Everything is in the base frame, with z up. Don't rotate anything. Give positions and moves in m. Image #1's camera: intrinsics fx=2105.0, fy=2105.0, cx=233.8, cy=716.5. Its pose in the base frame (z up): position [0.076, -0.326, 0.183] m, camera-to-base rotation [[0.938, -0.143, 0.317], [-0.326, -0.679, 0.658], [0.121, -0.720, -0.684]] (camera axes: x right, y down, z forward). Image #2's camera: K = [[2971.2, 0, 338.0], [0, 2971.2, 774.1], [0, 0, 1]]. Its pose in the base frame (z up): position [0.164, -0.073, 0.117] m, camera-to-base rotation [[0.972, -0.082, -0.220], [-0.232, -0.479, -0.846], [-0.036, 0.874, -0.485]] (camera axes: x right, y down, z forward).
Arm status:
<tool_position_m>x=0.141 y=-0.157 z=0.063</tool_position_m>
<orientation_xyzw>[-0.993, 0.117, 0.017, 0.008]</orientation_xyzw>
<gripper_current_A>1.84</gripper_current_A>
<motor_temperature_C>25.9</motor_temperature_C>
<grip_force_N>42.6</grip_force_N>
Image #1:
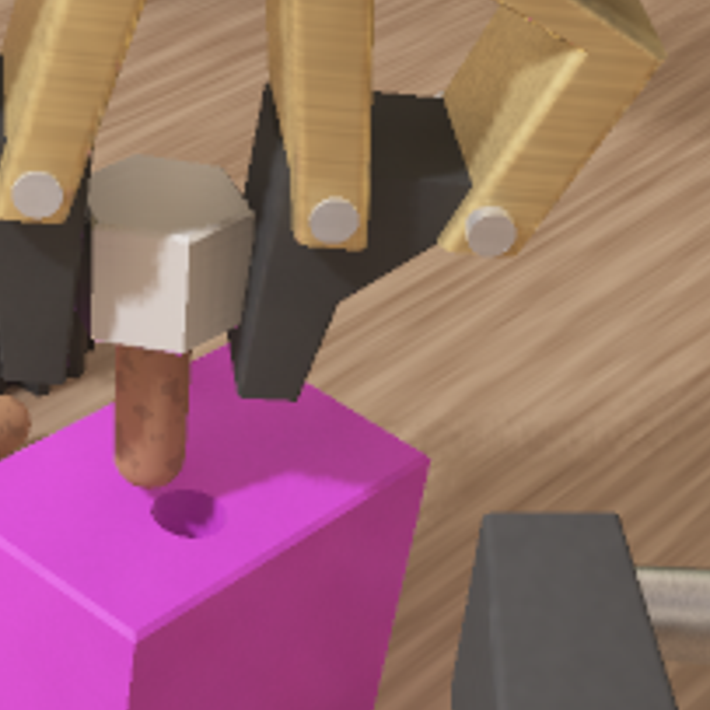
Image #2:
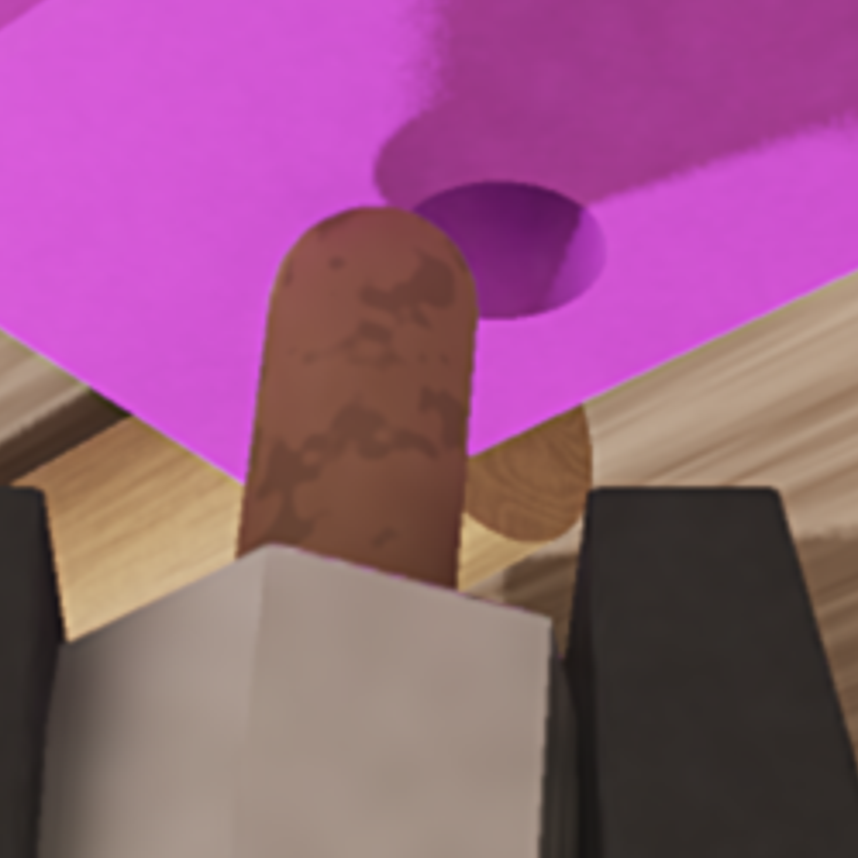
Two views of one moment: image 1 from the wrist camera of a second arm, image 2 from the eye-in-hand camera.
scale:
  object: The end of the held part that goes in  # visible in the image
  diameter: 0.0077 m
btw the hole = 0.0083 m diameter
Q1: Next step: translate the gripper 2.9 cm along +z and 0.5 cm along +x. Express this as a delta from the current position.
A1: x=0.005 y=0.000 z=0.029

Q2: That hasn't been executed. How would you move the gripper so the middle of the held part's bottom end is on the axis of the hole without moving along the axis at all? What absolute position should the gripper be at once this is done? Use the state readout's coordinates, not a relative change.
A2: x=0.145 y=-0.161 z=0.063

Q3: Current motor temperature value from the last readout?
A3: 25.9 C
